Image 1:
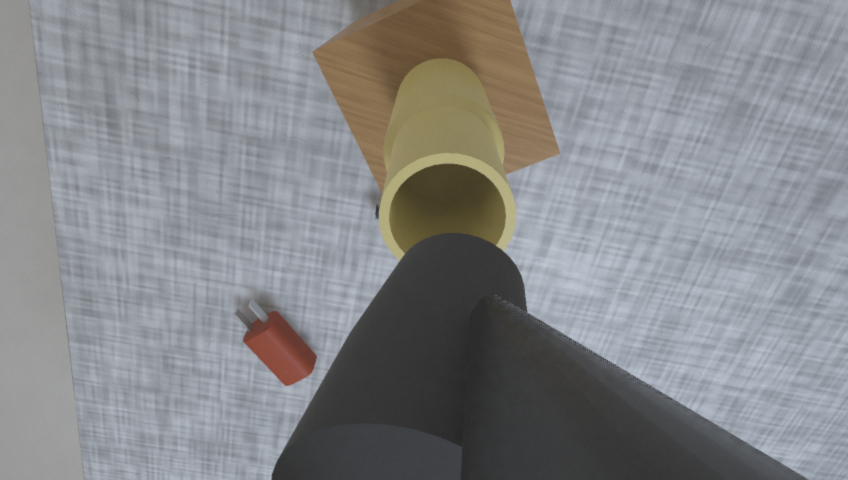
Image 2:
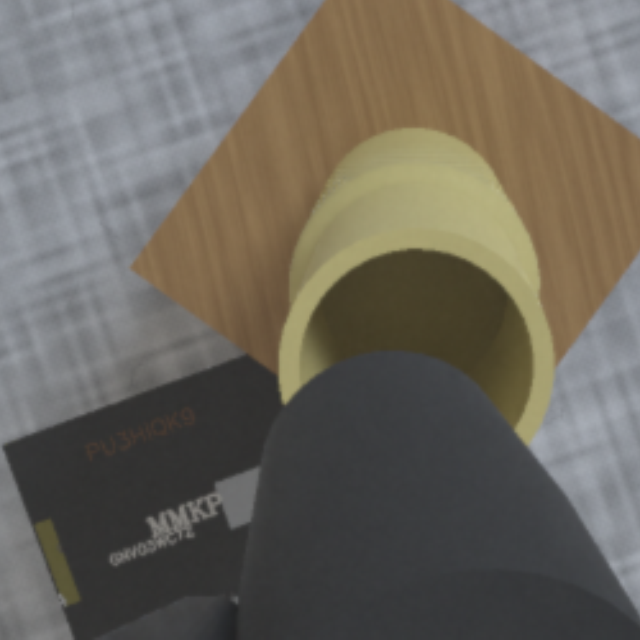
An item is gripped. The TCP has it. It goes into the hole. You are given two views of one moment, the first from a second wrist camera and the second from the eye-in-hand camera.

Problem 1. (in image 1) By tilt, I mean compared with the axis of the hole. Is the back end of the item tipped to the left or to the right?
left
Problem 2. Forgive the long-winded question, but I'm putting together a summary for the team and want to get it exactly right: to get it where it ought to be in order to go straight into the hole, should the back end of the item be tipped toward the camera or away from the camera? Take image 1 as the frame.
Toward
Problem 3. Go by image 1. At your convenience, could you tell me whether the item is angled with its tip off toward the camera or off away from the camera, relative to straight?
Toward
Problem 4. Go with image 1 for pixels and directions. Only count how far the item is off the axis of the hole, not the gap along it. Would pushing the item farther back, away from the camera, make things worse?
No
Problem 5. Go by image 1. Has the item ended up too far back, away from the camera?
No
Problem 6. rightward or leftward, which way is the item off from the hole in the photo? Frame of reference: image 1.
rightward
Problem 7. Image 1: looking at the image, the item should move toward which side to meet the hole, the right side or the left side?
the left side
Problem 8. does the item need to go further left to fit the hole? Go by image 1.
yes
